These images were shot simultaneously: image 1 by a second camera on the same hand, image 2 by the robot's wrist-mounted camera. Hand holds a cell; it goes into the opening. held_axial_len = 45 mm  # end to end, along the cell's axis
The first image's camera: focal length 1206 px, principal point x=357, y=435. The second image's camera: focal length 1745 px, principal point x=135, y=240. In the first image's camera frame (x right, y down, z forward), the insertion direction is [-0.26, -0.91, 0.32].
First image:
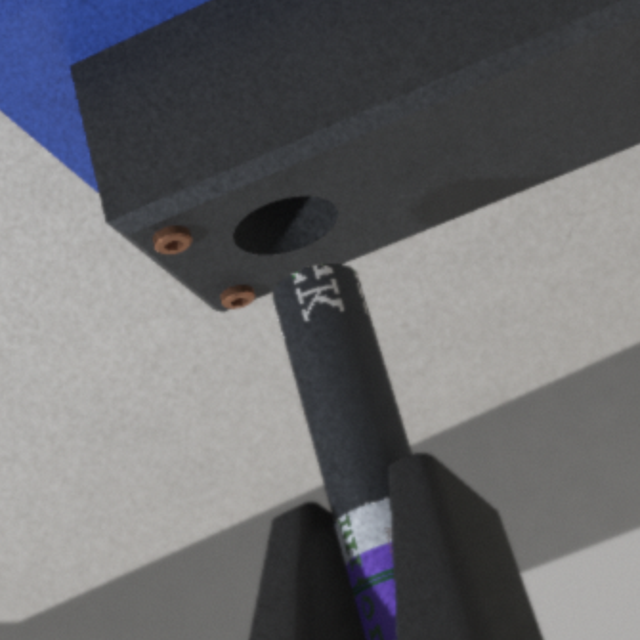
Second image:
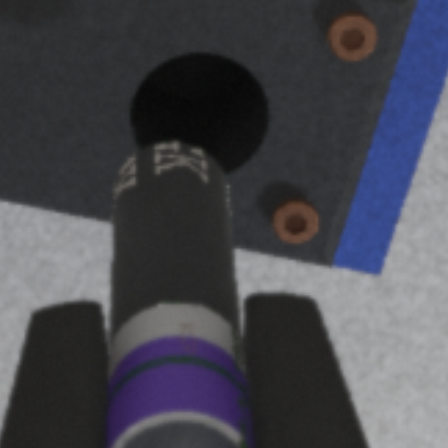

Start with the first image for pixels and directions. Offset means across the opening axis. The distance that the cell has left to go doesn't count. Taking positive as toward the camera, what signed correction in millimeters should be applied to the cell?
-3.8 mm

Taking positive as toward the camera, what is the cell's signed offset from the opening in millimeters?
+3.8 mm

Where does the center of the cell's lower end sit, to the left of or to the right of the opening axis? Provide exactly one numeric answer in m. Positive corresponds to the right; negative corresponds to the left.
0.0014

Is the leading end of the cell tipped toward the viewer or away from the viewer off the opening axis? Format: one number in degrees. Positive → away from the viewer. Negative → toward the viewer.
0

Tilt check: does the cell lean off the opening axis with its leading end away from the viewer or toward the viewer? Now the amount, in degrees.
0°
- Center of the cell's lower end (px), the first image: x=314, y=284
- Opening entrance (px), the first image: x=286, y=226
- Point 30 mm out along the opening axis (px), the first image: x=349, y=448
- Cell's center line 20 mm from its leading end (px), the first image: x=359, y=438
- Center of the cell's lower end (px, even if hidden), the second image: x=170, y=192
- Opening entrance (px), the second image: x=199, y=117
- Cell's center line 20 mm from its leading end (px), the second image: x=174, y=303
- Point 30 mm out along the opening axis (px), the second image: x=210, y=270
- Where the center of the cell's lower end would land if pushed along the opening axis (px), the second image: x=168, y=144
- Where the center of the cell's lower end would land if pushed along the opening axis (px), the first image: x=292, y=208
